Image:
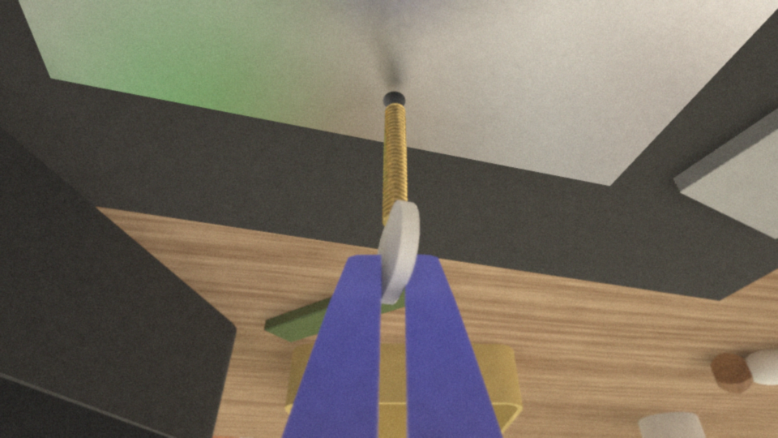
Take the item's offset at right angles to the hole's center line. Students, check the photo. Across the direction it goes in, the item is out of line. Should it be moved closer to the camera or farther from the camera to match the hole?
Farther
